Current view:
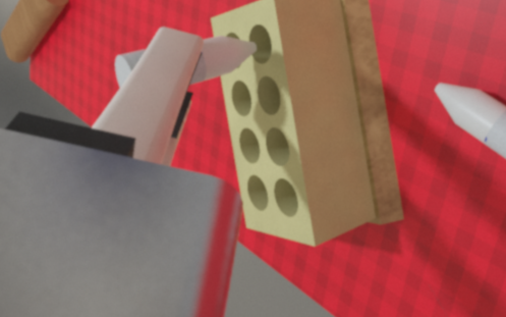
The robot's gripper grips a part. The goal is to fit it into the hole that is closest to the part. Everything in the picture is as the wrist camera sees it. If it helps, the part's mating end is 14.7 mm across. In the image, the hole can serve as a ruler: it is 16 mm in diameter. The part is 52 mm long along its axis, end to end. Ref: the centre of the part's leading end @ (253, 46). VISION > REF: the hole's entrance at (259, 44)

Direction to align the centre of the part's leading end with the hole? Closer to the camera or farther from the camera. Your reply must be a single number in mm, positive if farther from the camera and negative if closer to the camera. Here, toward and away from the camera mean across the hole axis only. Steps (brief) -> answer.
Tip at (253, 46), hole at (259, 44)
Gap along the axis ≈ 3.0 mm
Pushed straight in, it lands at (260, 46)
Its miss has a component of 0.0 px closer to the camera
Scale that way ≈ 1.42 px/mm
Offset = 0.0 / 1.42 = 0.0 mm
Answer: 0.0

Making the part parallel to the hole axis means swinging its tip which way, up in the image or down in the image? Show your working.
Tip at (253, 46)
20 mm back along its center line: (209, 58)
If it were straight, that would be at (209, 52)
The difference has a component of 6.2 px down in the image
At about 2.7 px/mm, that's 6.2 / 2.7 = 2.3 mm
Its back end leans asin(2.3 / 20) = 7° that way, so its tip points up in the image
Answer: Down
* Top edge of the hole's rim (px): (257, 24)
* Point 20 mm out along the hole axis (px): (216, 49)
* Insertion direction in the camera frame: [0.76, -0.15, 0.63]
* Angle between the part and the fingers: 50°
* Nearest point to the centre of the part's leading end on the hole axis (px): (253, 44)
